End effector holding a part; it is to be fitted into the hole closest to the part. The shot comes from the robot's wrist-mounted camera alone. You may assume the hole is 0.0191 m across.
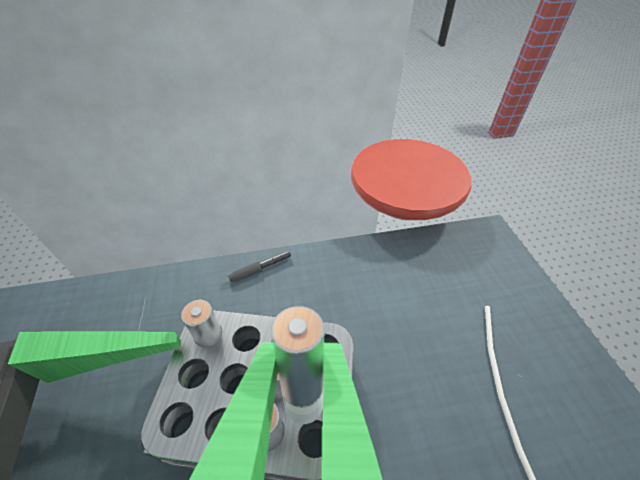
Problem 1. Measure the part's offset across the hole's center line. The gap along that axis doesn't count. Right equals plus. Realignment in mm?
4.3 mm

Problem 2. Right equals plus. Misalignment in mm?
-4.3 mm

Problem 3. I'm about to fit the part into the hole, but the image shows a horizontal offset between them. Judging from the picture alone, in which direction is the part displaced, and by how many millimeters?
Left, 4.3 mm.

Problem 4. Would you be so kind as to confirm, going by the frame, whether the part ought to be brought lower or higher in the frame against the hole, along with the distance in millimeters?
Lower, 5.5 mm

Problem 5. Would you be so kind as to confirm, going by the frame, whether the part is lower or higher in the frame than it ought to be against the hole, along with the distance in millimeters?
Higher, 5.5 mm

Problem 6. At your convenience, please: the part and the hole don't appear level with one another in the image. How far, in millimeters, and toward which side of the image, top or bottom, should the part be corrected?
Toward the bottom, 5.5 mm

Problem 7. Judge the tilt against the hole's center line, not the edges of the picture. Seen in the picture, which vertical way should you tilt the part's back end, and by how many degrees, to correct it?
Down, 5°

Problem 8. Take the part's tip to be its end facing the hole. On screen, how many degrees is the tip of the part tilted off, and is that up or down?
5°, down

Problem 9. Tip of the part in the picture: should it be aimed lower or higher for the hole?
higher
